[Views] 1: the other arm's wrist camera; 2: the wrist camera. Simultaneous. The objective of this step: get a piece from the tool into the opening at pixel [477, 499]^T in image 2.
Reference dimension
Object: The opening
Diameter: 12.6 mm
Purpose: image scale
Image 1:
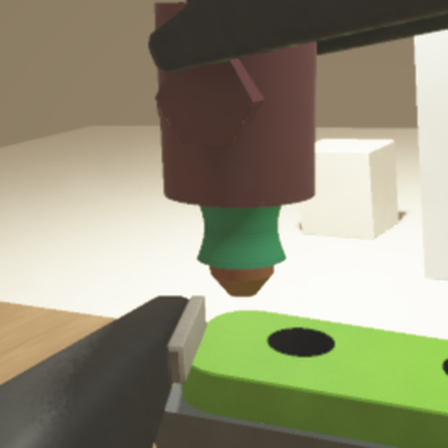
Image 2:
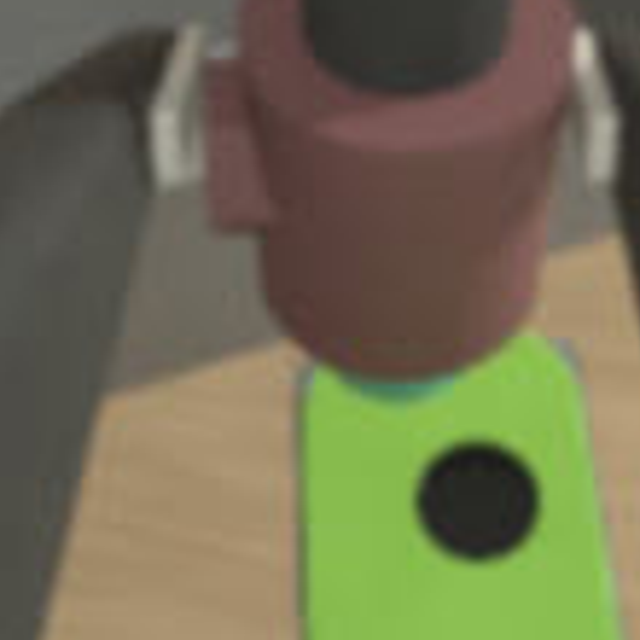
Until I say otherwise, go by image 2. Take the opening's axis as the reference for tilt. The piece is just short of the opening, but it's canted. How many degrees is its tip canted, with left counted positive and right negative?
+4°

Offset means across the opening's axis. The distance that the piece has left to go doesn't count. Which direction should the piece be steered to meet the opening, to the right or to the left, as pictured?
It should be steered to the right.

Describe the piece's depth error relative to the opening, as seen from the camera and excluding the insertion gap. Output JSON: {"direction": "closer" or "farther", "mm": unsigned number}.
{"direction": "farther", "mm": 9.2}

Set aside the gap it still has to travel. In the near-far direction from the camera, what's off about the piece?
It's too far from the camera.

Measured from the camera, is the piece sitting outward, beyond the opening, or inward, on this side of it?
Outward

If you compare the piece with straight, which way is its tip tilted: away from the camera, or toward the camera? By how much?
Toward the camera, 4 degrees

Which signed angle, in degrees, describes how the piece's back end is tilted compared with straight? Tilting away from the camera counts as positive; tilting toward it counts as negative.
+4°

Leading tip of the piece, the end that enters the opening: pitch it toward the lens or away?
Away
